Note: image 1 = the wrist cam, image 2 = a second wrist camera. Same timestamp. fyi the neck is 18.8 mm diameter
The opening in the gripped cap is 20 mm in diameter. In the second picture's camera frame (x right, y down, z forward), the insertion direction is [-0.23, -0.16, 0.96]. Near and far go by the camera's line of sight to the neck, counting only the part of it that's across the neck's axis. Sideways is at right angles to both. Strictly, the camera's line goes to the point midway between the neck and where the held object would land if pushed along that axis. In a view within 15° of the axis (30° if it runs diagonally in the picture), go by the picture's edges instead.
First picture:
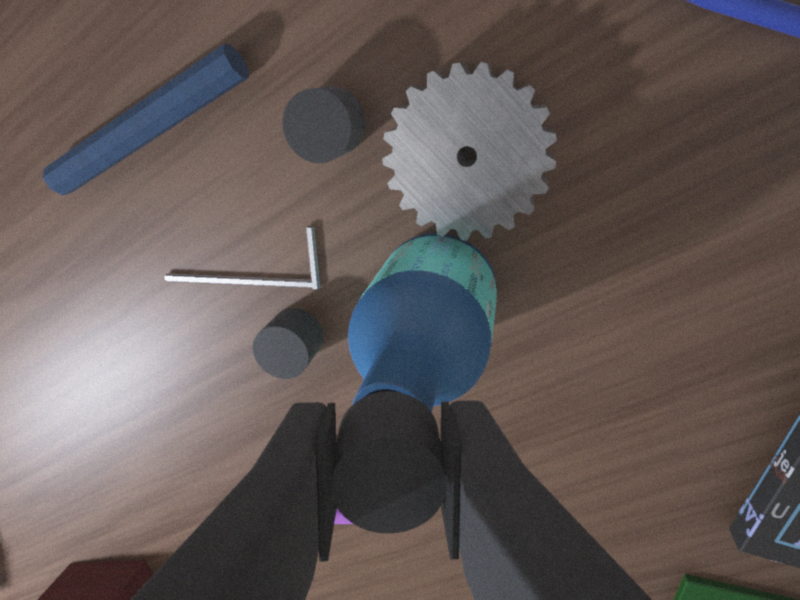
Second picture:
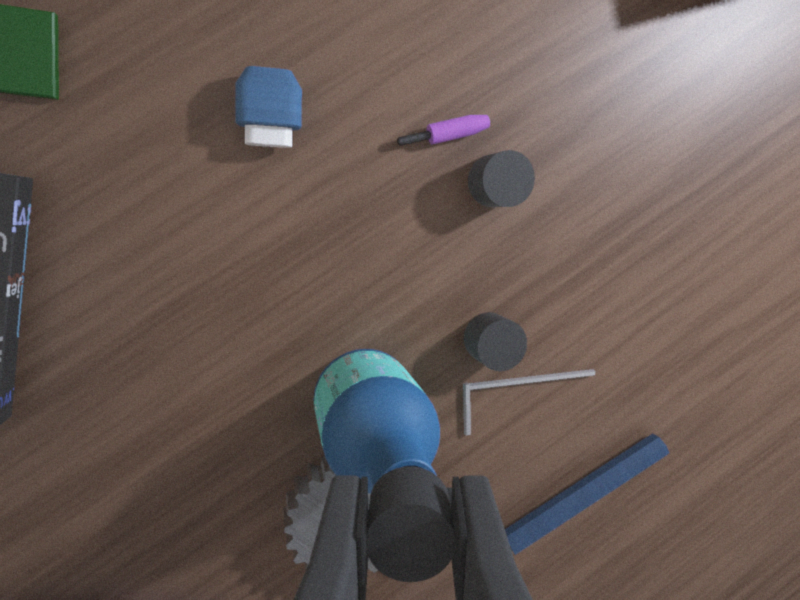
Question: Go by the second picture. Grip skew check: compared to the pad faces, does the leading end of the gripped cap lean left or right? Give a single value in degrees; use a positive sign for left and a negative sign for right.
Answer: 0
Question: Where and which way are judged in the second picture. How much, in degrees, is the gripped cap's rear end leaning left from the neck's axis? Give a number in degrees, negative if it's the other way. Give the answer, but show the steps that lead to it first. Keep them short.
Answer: Leading end at (409, 501)
10 mm back along its center line: (410, 524)
If it were straight, that would be at (418, 521)
The difference has a component of 8.9 px left
At about 3.82 px/mm, that's 8.9 / 3.82 = 2.3 mm
Its rear end leans asin(2.3 / 10) = 13° that way, so its leading end points right
Answer: 13
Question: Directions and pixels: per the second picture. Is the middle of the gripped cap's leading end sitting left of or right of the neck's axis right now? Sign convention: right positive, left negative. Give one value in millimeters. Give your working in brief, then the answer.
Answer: Leading end at (409, 501), neck at (408, 489)
Gap along the axis ≈ 6.6 mm
Pushed straight on, it lands at (403, 490)
Its miss has a component of 4.1 px left
Scale that way ≈ 3.43 px/mm
Offset = 4.1 / 3.43 = 1.2 mm
Answer: -1.2
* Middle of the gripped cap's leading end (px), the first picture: (388, 435)
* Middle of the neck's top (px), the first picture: (389, 417)
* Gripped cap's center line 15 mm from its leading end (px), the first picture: (388, 477)
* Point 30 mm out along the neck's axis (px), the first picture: (353, 510)
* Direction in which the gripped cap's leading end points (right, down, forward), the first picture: [-0.02, -0.33, 0.94]
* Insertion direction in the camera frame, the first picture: [0.20, -0.39, 0.90]
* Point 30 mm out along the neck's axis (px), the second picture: (438, 551)
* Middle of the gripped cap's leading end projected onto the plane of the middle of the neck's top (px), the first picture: (394, 418)
